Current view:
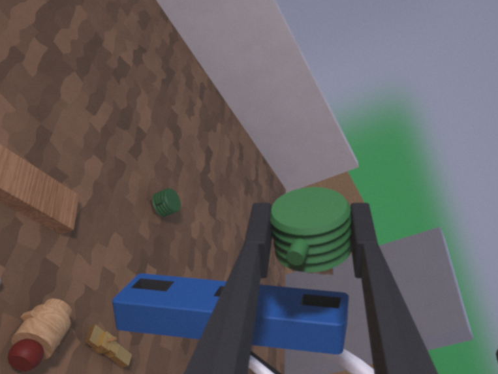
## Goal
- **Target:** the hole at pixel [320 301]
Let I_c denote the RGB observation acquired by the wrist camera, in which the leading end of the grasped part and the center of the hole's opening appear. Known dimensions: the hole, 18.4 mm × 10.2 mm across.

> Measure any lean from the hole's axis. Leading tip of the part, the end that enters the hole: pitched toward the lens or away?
Away
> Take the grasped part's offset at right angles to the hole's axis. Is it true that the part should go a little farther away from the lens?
Yes
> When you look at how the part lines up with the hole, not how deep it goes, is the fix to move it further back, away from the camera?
Yes
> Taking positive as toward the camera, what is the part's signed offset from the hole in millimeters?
+16.7 mm
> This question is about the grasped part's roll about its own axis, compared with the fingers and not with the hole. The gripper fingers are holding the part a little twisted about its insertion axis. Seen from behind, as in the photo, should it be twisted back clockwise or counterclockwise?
Counterclockwise
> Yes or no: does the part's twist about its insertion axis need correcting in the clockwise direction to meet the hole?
No
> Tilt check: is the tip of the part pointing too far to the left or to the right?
right
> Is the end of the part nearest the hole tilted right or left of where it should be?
right
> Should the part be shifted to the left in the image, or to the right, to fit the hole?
It should be shifted to the right.
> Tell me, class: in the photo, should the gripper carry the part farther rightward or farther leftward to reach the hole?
It should carry it farther rightward.
